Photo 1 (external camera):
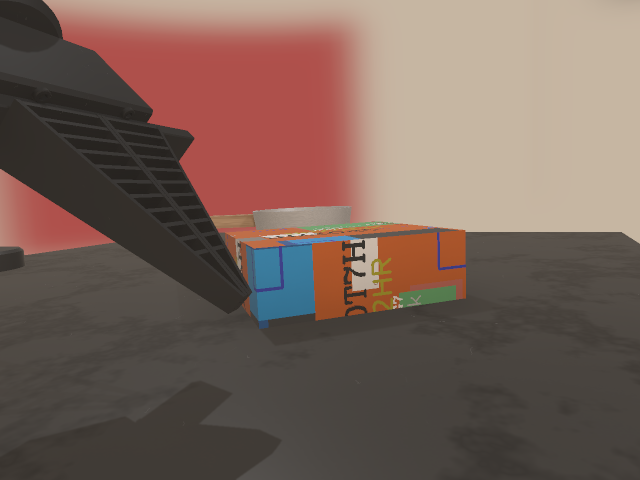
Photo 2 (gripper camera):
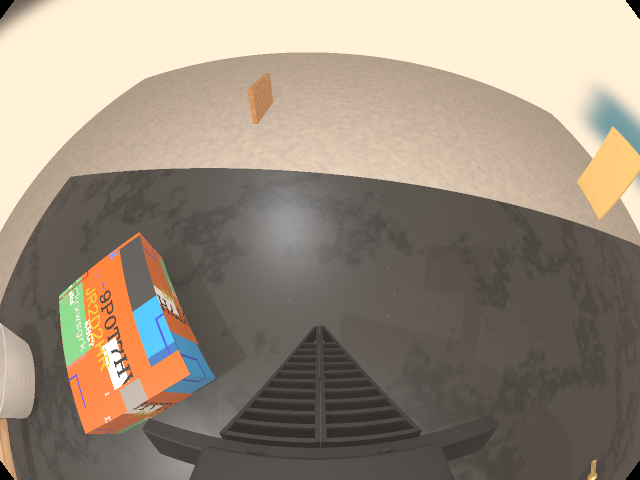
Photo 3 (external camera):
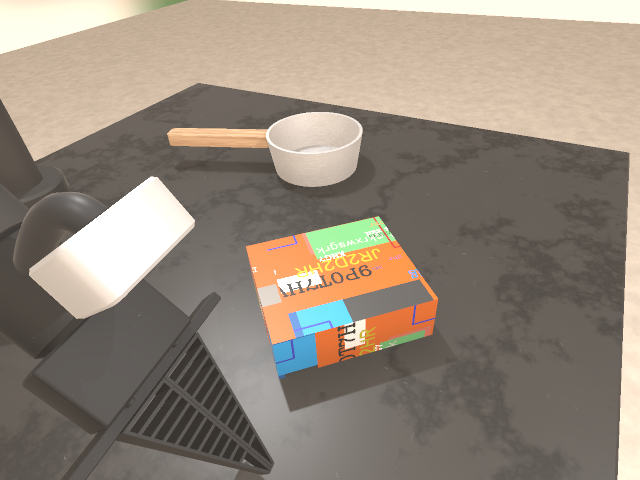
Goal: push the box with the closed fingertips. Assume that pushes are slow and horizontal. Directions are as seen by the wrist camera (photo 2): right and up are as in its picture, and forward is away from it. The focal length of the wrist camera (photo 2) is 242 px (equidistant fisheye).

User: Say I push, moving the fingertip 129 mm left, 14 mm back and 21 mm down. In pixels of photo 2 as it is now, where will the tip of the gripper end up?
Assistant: (123, 347)

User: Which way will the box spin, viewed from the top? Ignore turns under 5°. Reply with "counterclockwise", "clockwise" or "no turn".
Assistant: clockwise
